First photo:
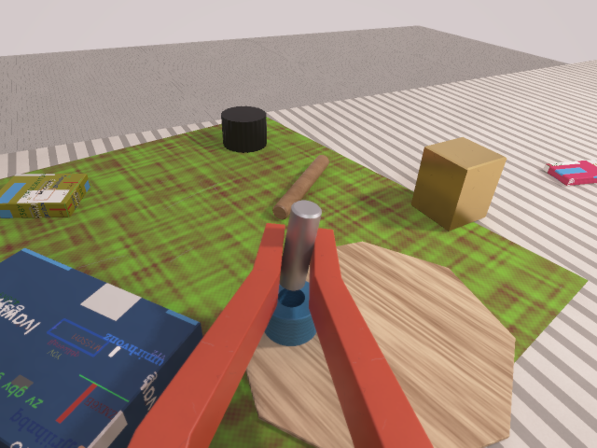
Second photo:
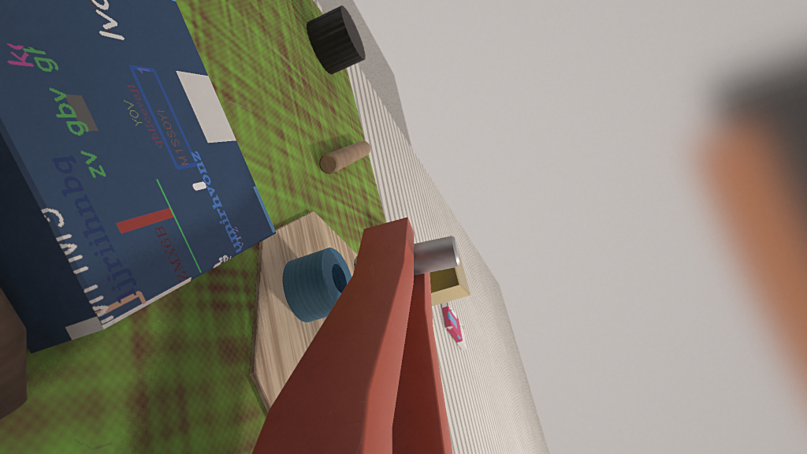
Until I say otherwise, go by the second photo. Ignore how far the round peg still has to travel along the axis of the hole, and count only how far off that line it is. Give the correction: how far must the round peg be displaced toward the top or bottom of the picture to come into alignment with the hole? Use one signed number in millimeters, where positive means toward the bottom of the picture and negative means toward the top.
+0.6 mm

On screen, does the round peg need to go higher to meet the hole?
No

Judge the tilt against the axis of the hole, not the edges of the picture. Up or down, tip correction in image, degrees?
Down 6°

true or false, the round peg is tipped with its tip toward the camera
true

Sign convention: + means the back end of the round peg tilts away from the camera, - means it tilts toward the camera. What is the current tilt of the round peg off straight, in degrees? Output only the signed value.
+4
